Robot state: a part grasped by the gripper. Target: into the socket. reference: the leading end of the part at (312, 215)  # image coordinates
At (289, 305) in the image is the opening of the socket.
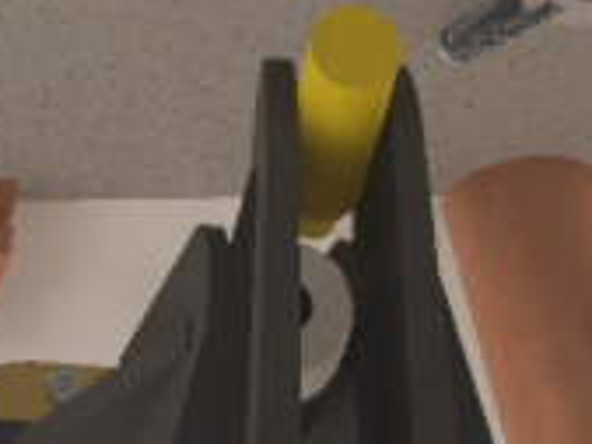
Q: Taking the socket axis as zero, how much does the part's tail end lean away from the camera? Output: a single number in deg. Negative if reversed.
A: 0
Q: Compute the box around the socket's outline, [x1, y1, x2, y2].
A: [265, 280, 313, 331]
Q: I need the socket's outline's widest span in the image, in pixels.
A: 52
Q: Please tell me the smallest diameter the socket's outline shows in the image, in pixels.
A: 47
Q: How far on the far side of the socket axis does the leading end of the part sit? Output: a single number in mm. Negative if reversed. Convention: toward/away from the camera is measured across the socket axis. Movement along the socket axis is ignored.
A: +2
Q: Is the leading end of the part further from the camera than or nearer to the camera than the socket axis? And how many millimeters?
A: 2 mm further
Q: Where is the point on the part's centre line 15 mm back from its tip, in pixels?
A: (332, 137)
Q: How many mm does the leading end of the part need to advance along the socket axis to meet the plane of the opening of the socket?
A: 16 mm
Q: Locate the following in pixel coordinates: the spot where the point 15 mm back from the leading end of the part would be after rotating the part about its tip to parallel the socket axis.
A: (332, 137)
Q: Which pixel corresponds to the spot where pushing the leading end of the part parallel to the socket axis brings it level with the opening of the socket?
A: (295, 282)
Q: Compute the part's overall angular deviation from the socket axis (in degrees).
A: 0
